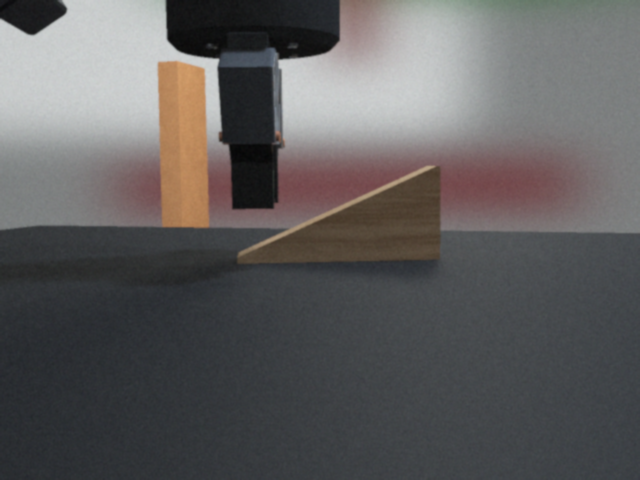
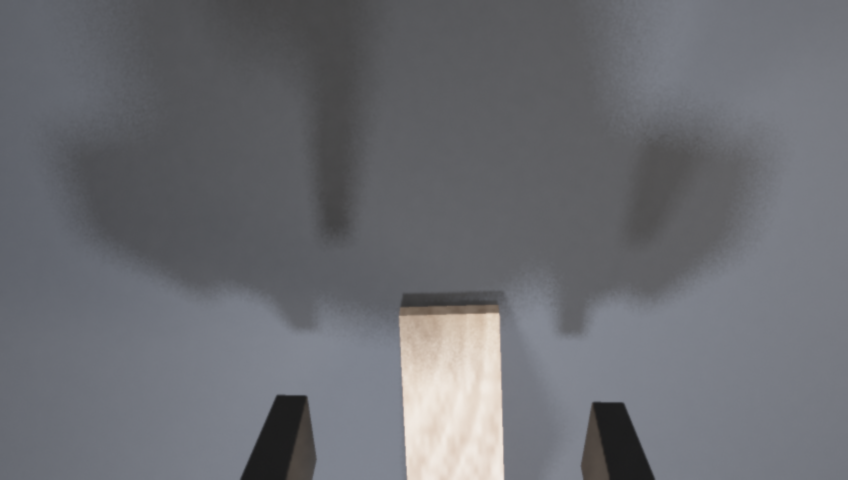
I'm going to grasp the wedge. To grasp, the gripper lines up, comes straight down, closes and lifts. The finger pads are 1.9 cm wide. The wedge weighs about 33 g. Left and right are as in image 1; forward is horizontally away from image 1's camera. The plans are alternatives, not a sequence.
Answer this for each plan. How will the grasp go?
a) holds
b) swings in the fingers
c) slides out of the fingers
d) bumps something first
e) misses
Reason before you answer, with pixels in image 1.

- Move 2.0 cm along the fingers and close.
Open fingertips: (261, 240) and (254, 251)
Their height above the table: 0.7 cm
Way in: clear.
The fingers overlap it by 0.4 cm from their tips.
Width at the pads: 2.2 cm
Once gripped, the pads press on it about 5° from head-on.
Weight: about 33 g
Center of mass: (366, 227), 4.9 cm horizontally from the middle of where it's gripped
The pads can hold that.
Answer: a

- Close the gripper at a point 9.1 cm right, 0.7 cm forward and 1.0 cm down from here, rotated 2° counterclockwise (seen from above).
Open fingertips: (428, 219) and (450, 226)
Their height above the table: 1.7 cm
Way in: clear.
The fingers overlap it by 2.8 cm from their tips.
Width at the pads: 2.2 cm
Once gripped, the pads press on it head-on.
Weight: about 33 g
Center of mass: (366, 227), 3.3 cm horizontally from the middle of where it's gripped
The pads can hold that.
Answer: a

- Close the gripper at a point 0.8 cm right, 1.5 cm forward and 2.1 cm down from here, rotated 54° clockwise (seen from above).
Open fingertips: (230, 247) and (317, 240)
Their height above the table: 0.7 cm
Way in: clear.
The fingers overlap it by 1.0 cm from their tips.
They meet a corner or a slope.
That's too steep for friction to hold.
Answer: c

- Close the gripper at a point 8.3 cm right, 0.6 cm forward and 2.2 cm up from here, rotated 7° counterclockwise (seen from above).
Open fingertips: (409, 159) and (439, 157)
Their height above the table: 5.0 cm
Way in: clear.
Between the pads: nothing. They close 0.4 cm short of it.
Answer: e

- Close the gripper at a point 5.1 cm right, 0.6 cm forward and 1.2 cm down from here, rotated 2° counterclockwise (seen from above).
Open fingertips: (355, 223) and (366, 231)
Their height above the table: 1.6 cm
Way in: clear.
The fingers overlap it by 1.9 cm from their tips.
Width at the pads: 2.1 cm
Once gripped, the pads press on it head-on.
Weight: about 33 g
Center of mass: (366, 227), 0.2 cm horizontally from the middle of where it's gripped
The pads can hold that.
Answer: a

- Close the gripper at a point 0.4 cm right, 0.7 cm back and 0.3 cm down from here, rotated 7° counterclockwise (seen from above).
Open fingertips: (259, 210) and (268, 216)
Their height above the table: 2.4 cm
Way in: clear.
Between the pads: nothing. They close 1.1 cm short of it.
Answer: e
